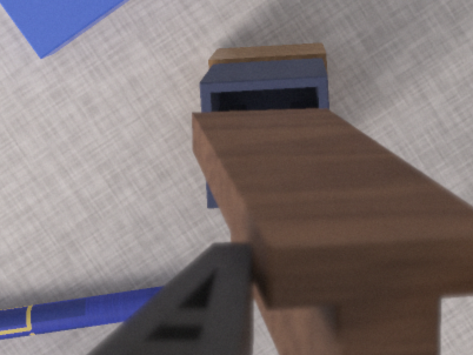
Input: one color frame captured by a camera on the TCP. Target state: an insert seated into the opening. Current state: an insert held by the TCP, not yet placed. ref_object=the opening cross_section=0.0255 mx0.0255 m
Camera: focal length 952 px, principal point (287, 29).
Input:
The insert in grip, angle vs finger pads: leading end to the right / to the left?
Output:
left
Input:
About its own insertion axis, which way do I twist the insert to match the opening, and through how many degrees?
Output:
Counterclockwise, through 3.3 degrees.
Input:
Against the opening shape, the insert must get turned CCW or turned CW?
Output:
CCW
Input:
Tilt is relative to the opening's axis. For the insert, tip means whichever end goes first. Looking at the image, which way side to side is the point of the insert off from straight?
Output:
Left
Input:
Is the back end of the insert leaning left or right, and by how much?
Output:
Right, 11.2°
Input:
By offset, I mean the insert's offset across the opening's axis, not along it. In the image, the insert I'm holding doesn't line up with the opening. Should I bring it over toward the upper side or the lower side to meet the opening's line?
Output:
lower
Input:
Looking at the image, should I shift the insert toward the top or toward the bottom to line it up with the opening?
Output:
Shift it toward the bottom of the image.
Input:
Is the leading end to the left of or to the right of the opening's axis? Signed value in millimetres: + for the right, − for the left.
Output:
-0.1
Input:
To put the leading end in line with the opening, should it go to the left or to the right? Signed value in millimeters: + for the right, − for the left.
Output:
0.1
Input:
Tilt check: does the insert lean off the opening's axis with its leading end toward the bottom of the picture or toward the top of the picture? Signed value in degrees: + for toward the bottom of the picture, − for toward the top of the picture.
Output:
-0.1
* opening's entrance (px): (267, 142)
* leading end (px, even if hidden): (260, 177)
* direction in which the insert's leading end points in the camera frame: [-0.19, -0.08, 0.98]
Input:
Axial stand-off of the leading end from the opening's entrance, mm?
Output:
Hard to tell when looking along the axis: about 45 to 69 mm. A look from the side would help.
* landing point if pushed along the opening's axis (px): (266, 130)
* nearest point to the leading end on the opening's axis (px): (260, 193)
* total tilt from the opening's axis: 11.2°
